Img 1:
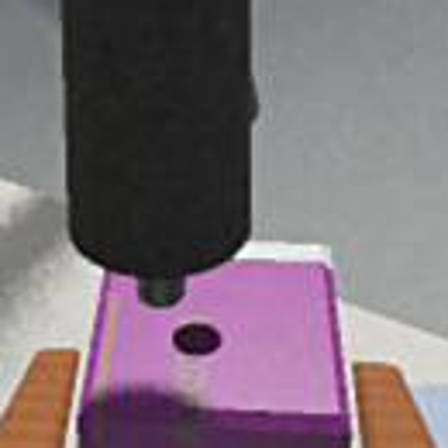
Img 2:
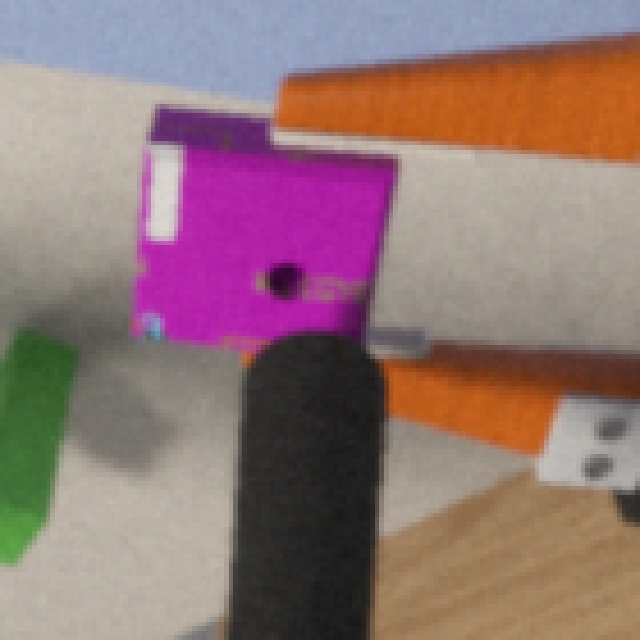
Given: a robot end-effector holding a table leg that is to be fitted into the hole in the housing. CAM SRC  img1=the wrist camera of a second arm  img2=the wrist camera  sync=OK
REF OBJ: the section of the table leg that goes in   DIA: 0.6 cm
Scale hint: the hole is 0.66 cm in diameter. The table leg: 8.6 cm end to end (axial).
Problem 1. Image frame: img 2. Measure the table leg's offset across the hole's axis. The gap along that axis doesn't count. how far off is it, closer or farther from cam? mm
farther, 5 mm
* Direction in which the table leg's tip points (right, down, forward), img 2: [0.13, -0.64, 0.76]
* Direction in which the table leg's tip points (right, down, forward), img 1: [0.04, 0.82, 0.58]
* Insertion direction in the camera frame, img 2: [0.12, -0.64, 0.76]
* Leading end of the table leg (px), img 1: (160, 294)
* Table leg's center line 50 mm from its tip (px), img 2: (301, 587)
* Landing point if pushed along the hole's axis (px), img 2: (319, 310)
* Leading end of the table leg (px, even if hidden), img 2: (317, 352)
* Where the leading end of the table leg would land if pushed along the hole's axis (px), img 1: (161, 367)
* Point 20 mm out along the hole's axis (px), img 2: (280, 353)
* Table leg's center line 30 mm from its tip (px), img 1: (156, 59)

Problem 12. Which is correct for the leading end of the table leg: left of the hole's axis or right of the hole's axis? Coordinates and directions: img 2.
Right

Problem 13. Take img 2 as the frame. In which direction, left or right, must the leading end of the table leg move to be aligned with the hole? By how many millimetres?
Left, 5 mm
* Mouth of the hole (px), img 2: (286, 281)
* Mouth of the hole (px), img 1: (197, 339)
